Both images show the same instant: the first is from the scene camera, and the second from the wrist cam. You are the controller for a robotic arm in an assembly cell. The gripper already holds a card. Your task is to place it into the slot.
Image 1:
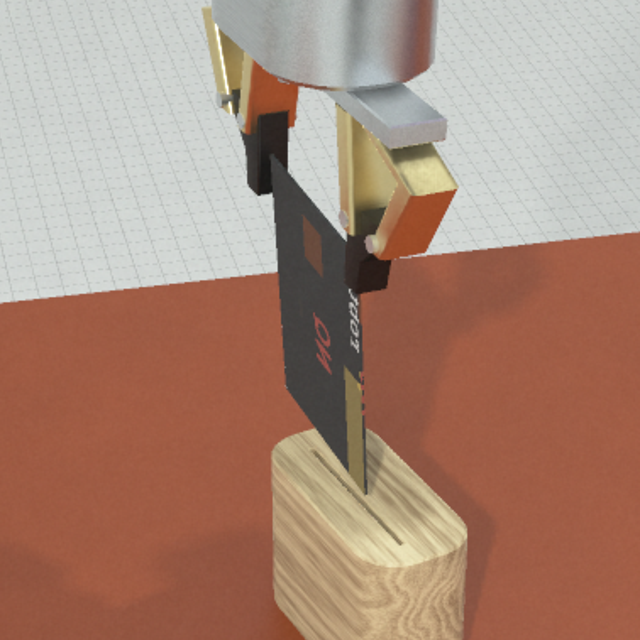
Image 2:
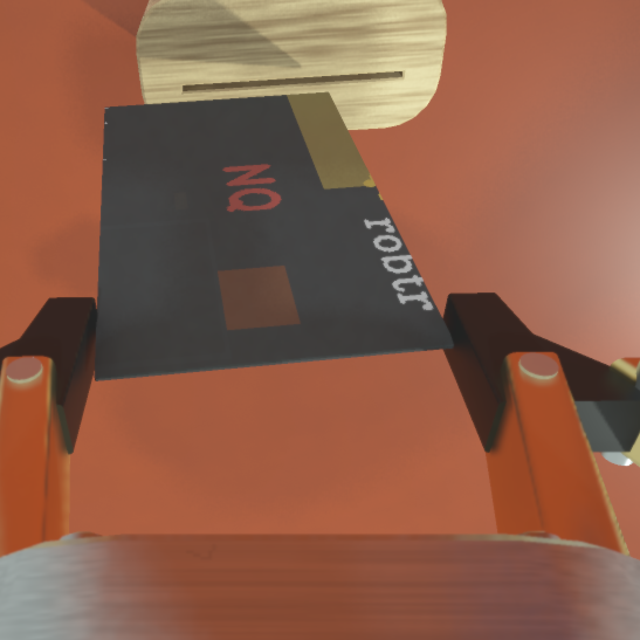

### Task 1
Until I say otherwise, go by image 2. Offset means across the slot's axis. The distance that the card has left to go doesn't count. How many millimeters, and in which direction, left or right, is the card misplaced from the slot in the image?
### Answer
18 mm, left

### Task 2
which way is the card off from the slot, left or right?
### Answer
left

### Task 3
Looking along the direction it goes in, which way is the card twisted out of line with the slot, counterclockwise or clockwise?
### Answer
It's twisted 2° clockwise out of line.

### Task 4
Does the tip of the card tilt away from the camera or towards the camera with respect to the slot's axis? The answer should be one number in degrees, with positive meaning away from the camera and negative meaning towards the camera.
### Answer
-6

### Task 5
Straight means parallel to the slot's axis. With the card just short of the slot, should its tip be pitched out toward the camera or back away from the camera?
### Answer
Back away from the camera

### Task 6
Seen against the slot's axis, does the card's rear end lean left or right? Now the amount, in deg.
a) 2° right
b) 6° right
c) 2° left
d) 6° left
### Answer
b

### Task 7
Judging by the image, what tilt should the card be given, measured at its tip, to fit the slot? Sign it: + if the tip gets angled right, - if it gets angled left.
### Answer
6°
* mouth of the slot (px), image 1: (356, 494)
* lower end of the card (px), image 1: (325, 440)
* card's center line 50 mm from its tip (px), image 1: (318, 308)
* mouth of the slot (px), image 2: (291, 81)
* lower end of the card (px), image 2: (217, 100)
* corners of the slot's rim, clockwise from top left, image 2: (185, 85), (399, 72), (399, 78), (186, 91)
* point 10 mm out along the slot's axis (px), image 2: (294, 96)
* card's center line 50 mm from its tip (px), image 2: (245, 221)
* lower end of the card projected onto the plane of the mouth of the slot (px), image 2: (218, 88)
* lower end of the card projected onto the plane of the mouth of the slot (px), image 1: (325, 463)

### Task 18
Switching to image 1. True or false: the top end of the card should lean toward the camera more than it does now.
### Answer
False

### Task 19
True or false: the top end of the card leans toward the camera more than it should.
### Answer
True

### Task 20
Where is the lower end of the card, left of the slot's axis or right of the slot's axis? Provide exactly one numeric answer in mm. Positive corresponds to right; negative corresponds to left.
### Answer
-9

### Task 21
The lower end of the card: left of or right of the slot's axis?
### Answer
left
